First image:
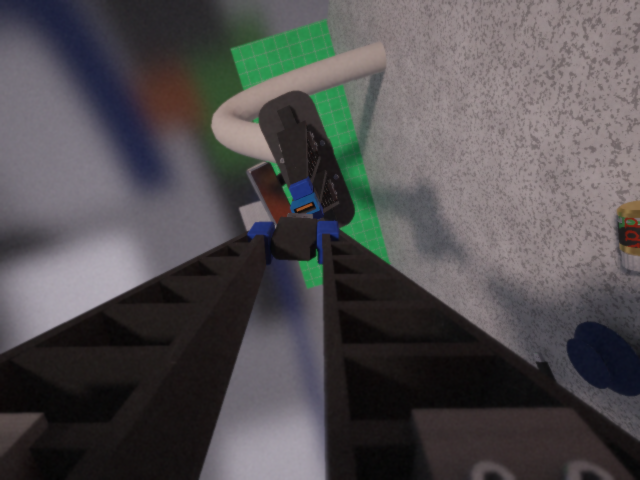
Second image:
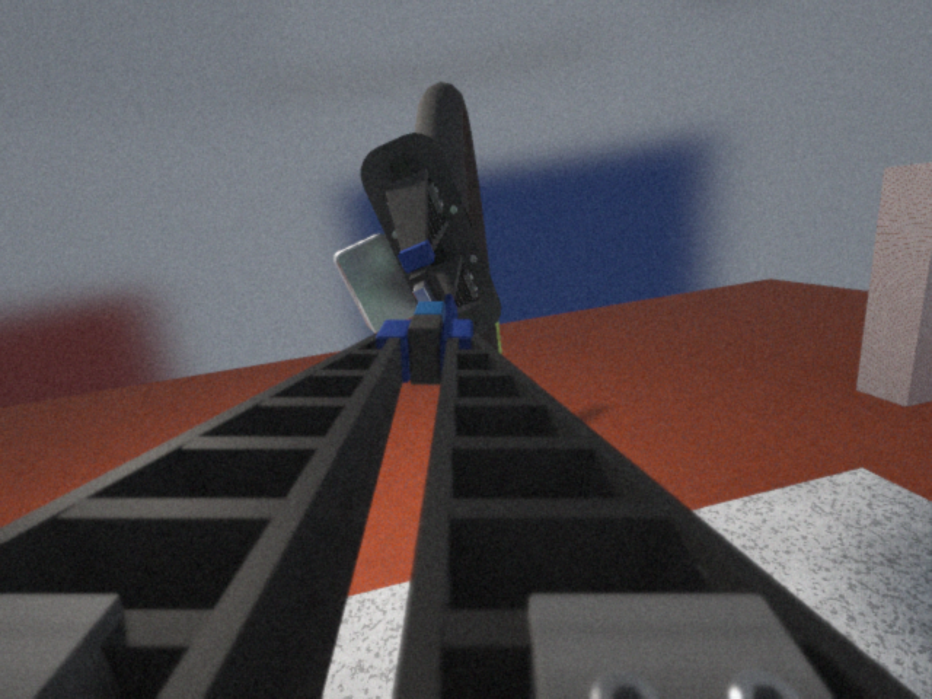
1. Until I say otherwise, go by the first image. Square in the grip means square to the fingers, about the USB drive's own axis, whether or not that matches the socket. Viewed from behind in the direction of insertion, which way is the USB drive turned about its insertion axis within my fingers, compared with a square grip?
Clockwise
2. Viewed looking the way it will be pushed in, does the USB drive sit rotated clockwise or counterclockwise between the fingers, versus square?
clockwise
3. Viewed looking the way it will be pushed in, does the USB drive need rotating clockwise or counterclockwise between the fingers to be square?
counterclockwise
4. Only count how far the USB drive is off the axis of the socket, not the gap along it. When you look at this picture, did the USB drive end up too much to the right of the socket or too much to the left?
left
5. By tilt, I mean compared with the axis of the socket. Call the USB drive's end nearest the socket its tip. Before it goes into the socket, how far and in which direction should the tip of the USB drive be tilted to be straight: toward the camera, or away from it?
2° toward the camera
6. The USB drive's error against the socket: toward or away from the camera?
Toward
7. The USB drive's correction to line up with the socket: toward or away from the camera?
Away
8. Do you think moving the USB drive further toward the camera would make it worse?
Yes
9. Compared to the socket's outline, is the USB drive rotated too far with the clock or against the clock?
with
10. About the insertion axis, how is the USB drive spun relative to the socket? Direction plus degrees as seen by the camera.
CW 26°
